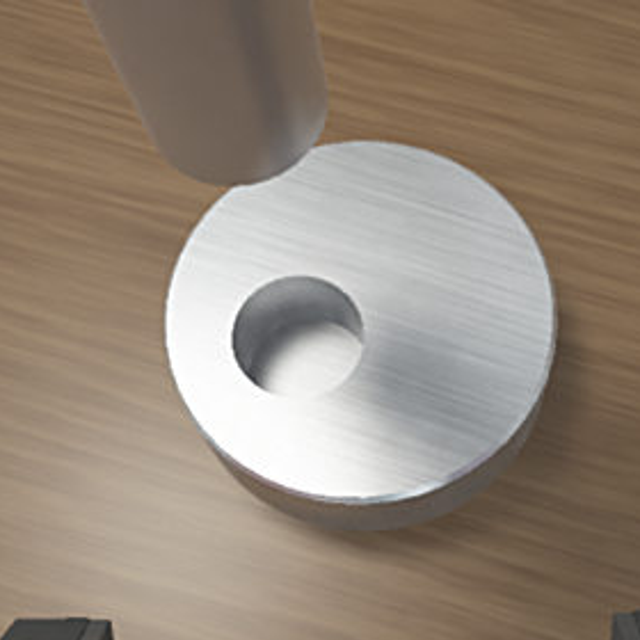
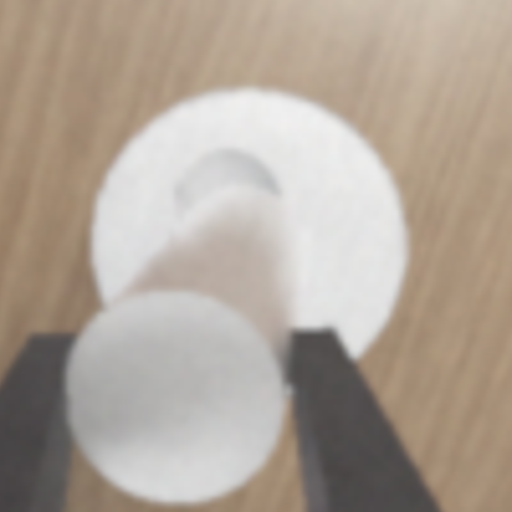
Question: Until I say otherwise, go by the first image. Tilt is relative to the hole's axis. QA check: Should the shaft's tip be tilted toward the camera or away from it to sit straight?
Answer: The tip should be tilted 3° toward the camera.
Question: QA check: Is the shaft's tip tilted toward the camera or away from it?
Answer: The tip is tilted 3° away from the camera.
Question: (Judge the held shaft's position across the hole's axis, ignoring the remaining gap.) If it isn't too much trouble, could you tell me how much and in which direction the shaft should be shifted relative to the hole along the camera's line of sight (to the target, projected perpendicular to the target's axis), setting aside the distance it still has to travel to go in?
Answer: 7 mm toward the camera
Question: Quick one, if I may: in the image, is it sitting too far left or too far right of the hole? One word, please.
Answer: right
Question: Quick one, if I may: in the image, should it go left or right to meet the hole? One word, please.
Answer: left
